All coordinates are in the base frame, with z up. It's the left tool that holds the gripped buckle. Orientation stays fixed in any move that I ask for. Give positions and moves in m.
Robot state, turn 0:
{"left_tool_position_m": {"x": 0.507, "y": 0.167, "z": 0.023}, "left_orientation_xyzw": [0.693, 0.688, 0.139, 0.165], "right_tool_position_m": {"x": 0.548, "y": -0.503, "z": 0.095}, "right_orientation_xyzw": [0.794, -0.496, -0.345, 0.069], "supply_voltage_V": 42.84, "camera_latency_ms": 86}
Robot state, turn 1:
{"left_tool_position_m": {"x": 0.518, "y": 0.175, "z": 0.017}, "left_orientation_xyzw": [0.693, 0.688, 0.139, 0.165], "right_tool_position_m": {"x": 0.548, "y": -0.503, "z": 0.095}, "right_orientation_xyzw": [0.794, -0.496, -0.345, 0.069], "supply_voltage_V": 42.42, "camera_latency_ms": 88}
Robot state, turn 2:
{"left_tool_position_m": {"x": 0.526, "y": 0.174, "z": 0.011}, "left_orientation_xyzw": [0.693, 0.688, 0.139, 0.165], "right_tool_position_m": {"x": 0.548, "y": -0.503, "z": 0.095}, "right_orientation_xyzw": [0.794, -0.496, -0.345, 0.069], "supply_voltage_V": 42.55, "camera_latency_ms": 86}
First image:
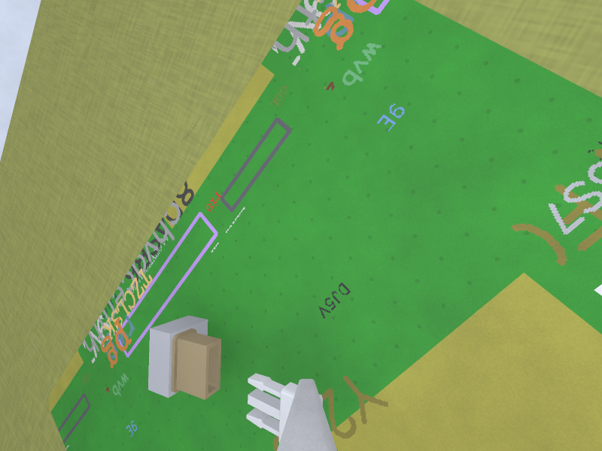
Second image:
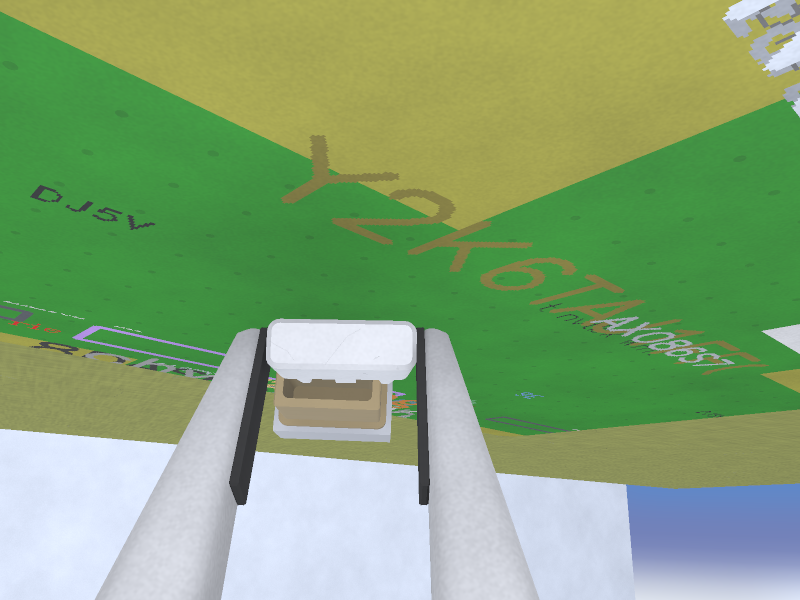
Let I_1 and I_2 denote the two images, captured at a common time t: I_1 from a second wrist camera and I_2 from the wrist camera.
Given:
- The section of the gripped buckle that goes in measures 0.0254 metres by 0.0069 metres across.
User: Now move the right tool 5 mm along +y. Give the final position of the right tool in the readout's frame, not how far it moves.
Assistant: {"x": 0.548, "y": -0.498, "z": 0.095}
